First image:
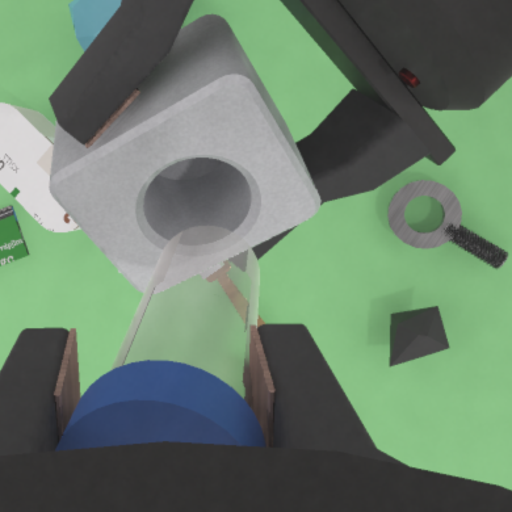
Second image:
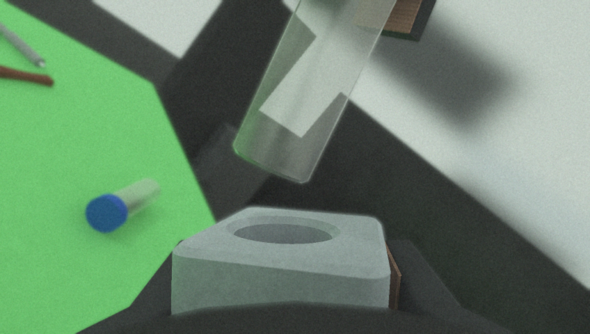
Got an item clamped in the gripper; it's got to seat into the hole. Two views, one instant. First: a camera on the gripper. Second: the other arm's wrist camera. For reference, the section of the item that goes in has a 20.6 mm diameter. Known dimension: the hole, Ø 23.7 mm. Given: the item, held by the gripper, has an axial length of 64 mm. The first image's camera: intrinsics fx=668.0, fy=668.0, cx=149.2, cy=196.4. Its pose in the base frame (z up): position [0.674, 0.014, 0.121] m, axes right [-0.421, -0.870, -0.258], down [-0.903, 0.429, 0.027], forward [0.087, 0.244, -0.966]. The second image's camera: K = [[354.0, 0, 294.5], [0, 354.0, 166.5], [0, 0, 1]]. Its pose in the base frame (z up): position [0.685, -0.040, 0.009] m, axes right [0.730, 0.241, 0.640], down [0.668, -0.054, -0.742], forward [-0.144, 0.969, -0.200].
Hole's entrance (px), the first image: x=198, y=208
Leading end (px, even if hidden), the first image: x=208, y=271
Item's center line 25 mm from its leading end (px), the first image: x=194, y=330
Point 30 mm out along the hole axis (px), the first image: x=218, y=307
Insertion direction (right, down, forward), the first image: [-0.06, -0.58, 0.81]
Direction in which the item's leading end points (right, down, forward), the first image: [0.18, -0.29, 0.94]
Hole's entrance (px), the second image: x=283, y=227
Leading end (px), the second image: x=269, y=166
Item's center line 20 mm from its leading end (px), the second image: x=304, y=91
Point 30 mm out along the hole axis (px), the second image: x=289, y=102
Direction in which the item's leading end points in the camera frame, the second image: [-0.43, 0.90, 0.10]
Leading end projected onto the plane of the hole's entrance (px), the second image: x=267, y=223
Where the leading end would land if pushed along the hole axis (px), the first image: x=200, y=227

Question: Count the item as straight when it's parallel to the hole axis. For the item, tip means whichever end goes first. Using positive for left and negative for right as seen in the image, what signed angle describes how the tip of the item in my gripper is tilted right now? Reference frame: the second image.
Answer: 23°

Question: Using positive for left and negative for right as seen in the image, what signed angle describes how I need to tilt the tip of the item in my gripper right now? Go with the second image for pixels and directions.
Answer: -23°

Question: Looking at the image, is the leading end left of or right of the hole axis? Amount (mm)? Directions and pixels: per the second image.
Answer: 4 mm left

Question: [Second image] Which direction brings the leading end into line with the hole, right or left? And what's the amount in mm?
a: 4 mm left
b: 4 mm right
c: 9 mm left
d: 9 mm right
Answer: b

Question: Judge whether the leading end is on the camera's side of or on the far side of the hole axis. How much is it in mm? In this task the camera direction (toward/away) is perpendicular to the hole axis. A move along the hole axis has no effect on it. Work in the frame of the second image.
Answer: 3 mm to the far side

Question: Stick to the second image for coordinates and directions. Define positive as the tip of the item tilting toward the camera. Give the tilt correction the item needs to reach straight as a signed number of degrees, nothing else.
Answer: 4
